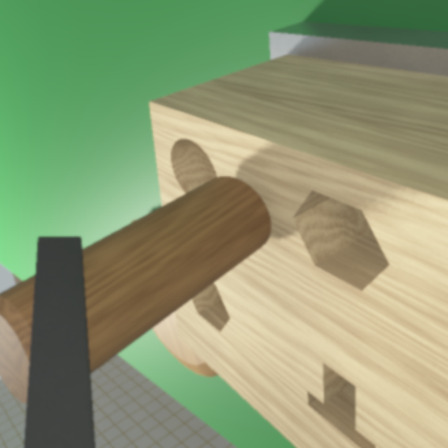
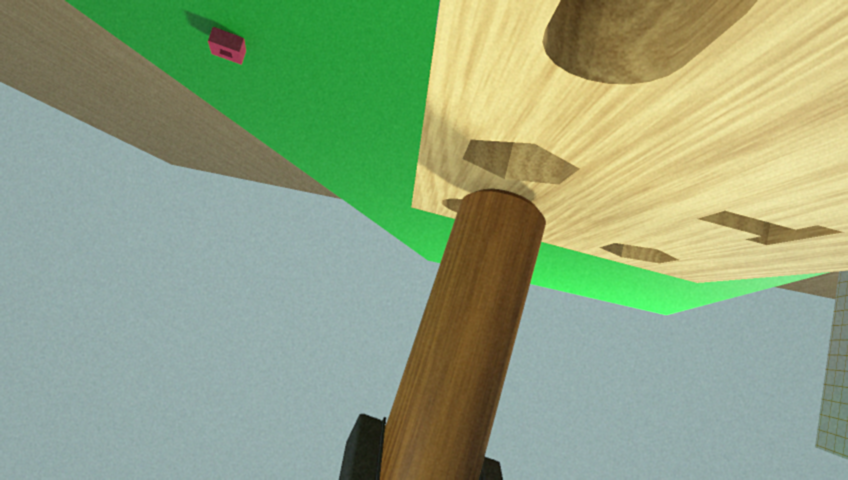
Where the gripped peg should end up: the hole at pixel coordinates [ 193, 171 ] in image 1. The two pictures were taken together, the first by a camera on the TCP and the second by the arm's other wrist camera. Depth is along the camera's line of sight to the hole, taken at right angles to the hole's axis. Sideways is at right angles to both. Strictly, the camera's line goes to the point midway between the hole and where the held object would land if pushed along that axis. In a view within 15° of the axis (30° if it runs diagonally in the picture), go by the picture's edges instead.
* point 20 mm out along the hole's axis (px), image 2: [461, 278]
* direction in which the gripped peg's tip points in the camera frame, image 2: [0.31, -0.89, 0.34]
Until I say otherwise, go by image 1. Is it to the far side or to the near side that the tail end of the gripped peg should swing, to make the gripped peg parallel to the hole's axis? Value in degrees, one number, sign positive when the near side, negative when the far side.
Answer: -12
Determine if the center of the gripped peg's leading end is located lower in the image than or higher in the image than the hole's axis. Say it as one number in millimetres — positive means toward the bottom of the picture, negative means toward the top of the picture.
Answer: +15
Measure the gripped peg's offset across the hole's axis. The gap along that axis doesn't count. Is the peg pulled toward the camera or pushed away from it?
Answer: pulled
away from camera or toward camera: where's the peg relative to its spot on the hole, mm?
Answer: toward camera, 14 mm
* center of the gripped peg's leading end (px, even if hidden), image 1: [238, 210]
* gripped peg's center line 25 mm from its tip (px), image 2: [476, 301]
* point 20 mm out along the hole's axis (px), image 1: [140, 194]
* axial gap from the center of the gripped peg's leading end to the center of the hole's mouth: 2 mm
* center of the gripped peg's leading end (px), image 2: [504, 207]
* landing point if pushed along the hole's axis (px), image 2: [506, 199]
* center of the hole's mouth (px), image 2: [477, 211]
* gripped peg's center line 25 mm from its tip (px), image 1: [180, 247]
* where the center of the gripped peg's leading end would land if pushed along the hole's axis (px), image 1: [244, 208]
